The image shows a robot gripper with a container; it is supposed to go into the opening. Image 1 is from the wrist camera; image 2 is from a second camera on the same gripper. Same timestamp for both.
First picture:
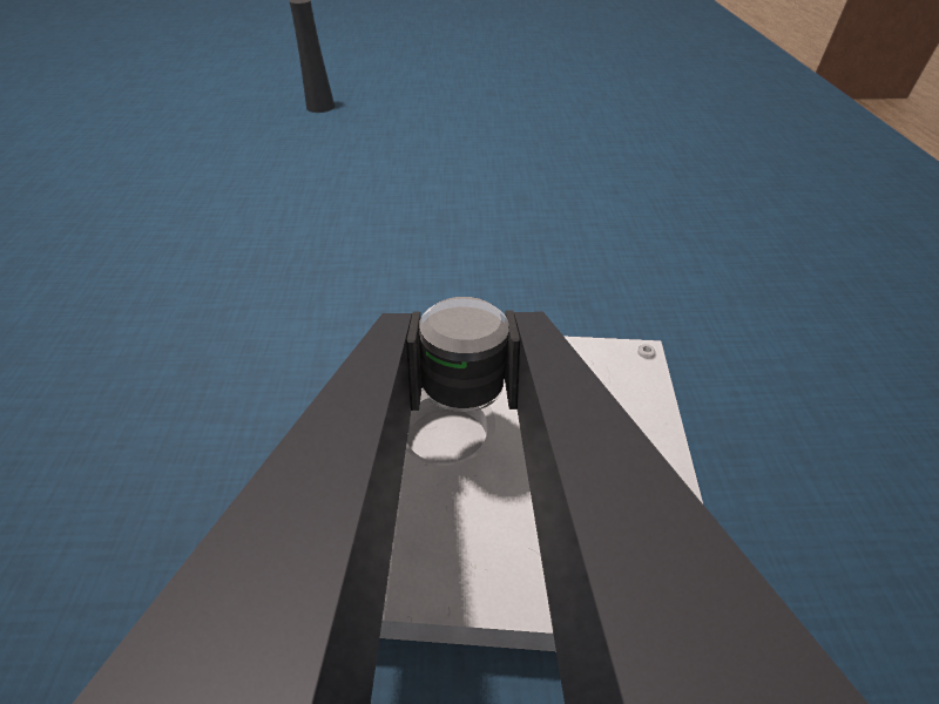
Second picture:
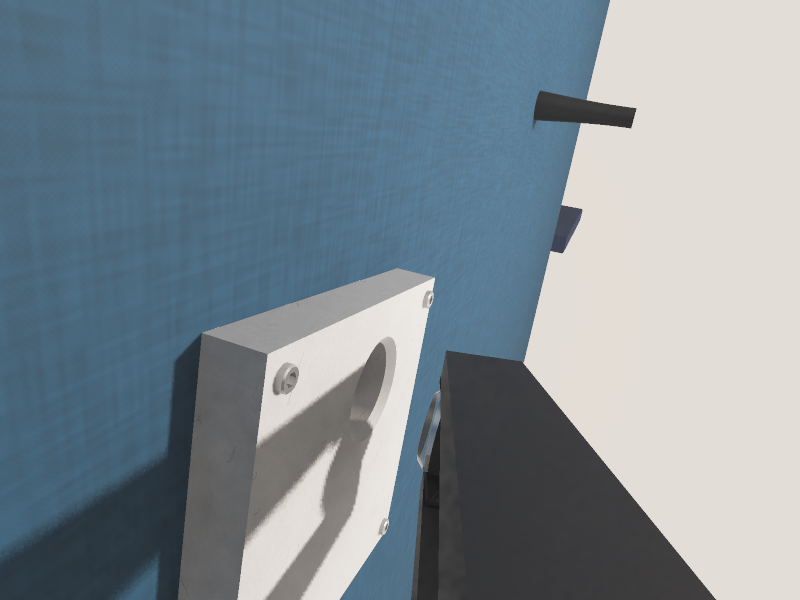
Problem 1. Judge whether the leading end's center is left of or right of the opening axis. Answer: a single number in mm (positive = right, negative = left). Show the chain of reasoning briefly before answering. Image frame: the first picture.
Leading end at [462, 387], opening at [445, 422]
Gap along the axis ≈ 14.5 mm
Pushed straight in, it lands at [462, 422]
Its miss has a component of 17.3 px right
Scale that way ≈ 3.73 px/mm
Offset = 17.3 / 3.73 = 4.6 mm
Answer: +4.6

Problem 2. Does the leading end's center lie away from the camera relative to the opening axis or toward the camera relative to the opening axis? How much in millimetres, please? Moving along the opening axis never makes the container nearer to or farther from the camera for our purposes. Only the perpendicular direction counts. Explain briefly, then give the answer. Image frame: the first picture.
The first picture: leading end at [462, 387], opening at [445, 422]
The second picture: leading end at [427, 425], opening at [374, 389]
Let g be the gap along the axis, d the offset away from the first picture's camera, and s the offset to the right in the first picture
s ≈ 4.6 mm
In the first picture it looks 8.2 mm out along the axis: 0.6 g + 0.8 d - 0.02 s = 8.2
In the second picture it looks 14.4 mm out along the axis: 0.95 g + 0.26 d + 0.16 s = 14.4
Solving: g = 14.5 mm, d = -0.5 mm
Answer: 0.5 mm toward

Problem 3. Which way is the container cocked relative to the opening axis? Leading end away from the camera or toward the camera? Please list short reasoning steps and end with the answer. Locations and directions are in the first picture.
If it were straight, the container would be seen about 40° from end-on
It's seen about 46° from end-on
Its rear end leans 46 - 40 = 6° away from the camera, so its leading end points toward the camera
Answer: toward

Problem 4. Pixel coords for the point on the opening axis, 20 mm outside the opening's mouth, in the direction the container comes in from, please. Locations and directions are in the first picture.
[442, 372]

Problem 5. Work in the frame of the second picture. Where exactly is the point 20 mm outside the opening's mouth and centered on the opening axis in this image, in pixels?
[453, 415]

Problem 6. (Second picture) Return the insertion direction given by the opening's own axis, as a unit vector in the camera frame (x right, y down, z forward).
[-0.92, -0.24, 0.31]

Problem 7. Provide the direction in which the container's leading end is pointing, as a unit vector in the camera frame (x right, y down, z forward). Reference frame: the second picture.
[-0.95, -0.25, 0.21]

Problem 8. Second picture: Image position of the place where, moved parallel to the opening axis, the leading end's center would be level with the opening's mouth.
[371, 407]
